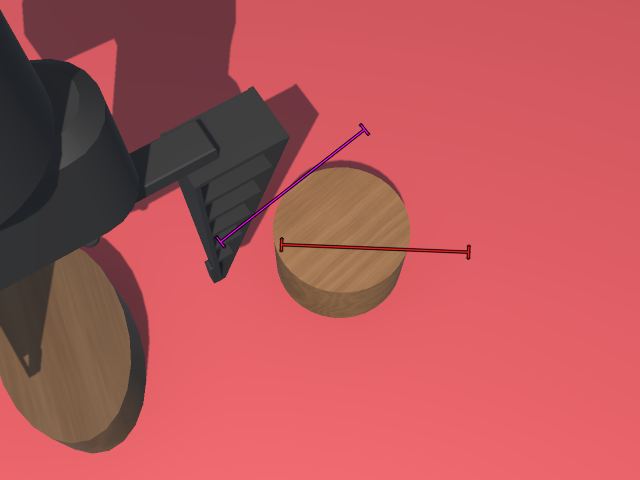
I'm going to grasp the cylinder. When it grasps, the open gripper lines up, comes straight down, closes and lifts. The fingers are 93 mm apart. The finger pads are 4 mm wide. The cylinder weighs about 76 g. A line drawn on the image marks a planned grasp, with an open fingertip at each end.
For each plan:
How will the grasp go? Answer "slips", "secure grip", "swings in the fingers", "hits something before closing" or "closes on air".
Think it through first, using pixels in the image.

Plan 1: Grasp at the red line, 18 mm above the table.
Open fingertips: [281, 244] and [468, 252]
Way in: a finger hits the cylinder at [277, 224].
Answer: hits something before closing
